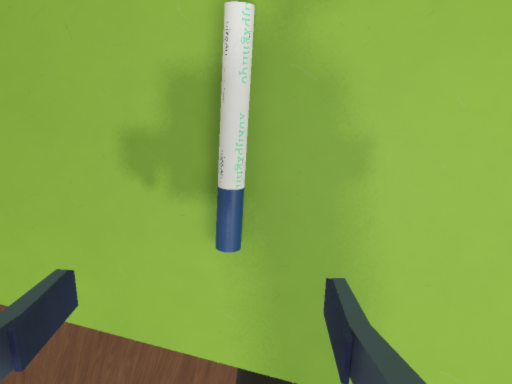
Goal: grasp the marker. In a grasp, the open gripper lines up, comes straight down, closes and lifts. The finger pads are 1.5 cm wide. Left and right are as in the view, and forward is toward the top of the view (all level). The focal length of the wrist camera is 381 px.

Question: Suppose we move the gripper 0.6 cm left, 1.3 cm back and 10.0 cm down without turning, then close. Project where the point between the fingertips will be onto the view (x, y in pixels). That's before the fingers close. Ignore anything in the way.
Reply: (217, 226)

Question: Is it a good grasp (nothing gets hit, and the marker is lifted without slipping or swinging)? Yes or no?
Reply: Yes

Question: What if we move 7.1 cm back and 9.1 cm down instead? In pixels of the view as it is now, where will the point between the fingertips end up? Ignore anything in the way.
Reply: (227, 316)

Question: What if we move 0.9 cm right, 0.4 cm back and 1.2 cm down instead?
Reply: (228, 285)

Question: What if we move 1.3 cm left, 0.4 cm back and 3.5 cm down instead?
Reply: (184, 259)

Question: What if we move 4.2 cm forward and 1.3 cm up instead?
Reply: (187, 190)
